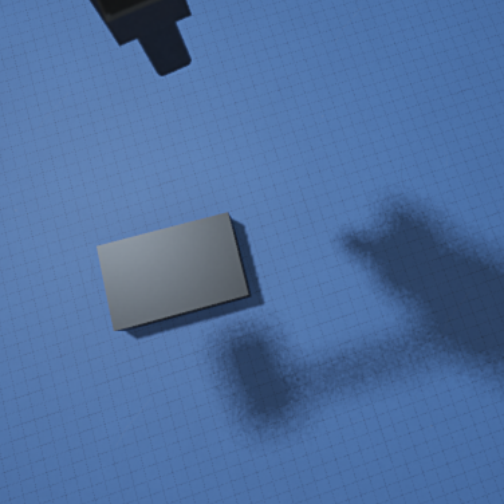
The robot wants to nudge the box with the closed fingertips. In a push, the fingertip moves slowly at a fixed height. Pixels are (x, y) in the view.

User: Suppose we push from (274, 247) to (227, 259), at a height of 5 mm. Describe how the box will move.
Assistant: It slides along with almost no turn.
